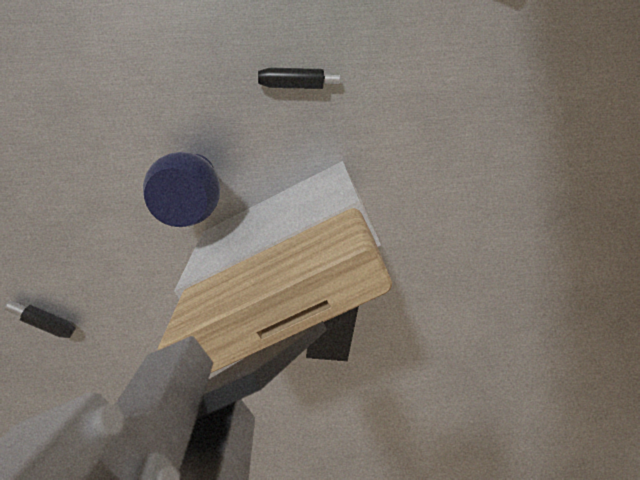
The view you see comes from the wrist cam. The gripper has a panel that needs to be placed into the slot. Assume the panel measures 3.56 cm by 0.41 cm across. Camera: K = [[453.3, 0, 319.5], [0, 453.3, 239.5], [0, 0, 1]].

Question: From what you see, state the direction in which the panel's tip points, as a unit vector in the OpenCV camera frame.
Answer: [0.16, 0.06, 0.99]
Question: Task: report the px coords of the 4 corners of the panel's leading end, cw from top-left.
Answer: [249, 354], [322, 320], [327, 329], [253, 363]
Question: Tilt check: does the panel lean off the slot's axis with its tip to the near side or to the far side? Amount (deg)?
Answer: far side, 27.0 deg
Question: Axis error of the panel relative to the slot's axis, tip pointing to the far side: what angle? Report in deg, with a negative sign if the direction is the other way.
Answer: 27.0
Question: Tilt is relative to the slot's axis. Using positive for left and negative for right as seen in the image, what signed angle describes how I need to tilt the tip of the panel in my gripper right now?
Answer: 12.7°
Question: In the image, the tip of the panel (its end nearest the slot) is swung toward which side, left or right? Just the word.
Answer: right
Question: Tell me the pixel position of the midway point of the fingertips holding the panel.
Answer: [203, 388]
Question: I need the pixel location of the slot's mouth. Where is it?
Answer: [293, 320]
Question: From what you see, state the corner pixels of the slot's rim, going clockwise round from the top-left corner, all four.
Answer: [256, 332], [326, 300], [331, 307], [261, 339]
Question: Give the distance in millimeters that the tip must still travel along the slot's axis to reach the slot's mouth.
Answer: 13 mm
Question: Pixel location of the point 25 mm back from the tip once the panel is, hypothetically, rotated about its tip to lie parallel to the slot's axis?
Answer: [287, 382]
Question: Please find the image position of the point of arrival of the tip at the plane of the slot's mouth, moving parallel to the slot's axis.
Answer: [288, 324]
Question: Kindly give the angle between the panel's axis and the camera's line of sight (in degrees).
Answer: 15.8 deg
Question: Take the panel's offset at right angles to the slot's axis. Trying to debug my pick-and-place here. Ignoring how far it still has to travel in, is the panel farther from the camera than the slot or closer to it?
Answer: Farther
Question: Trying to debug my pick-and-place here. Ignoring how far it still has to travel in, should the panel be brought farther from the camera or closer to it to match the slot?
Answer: Closer
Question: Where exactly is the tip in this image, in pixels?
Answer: [287, 342]
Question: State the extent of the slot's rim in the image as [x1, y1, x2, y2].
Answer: [256, 300, 331, 339]
